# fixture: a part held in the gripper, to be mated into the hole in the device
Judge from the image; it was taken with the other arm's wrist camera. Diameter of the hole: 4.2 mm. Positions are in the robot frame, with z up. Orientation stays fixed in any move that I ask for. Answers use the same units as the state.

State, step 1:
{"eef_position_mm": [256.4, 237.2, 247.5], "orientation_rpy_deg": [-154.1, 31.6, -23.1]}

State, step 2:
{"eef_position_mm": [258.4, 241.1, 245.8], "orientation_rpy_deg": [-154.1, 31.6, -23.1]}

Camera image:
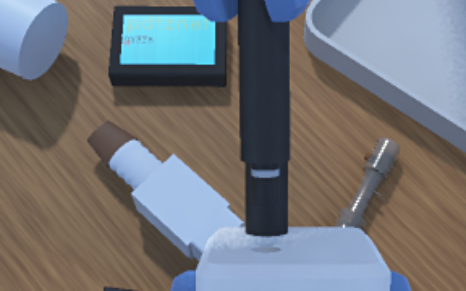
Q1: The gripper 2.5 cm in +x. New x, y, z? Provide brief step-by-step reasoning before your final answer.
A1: Now at [258.4, 241.1, 245.8]
Move by [25.0, 0.0, 0.0]
x: 258.4 + 25.0 = 283.4
y: 241.1 + 0.0 = 241.1
z: 245.8 + 0.0 = 245.8
So: [283.4, 241.1, 245.8]

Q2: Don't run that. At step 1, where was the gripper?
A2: [256.4, 237.2, 247.5]
